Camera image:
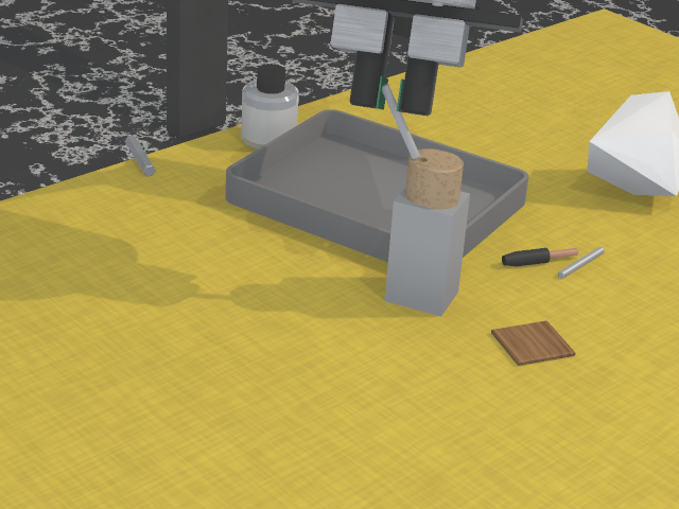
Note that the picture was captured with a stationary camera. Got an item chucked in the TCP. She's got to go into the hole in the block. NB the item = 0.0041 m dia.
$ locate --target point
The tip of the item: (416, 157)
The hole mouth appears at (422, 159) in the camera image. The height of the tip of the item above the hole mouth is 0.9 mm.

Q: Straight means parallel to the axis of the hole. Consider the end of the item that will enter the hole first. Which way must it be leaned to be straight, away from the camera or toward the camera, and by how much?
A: Away from the camera, 7°
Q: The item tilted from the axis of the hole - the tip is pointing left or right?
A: right
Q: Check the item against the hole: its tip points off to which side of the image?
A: Right
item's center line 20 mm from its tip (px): (400, 120)
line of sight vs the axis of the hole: 64°
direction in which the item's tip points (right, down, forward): [0.41, 0.85, 0.33]
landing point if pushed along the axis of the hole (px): (416, 159)
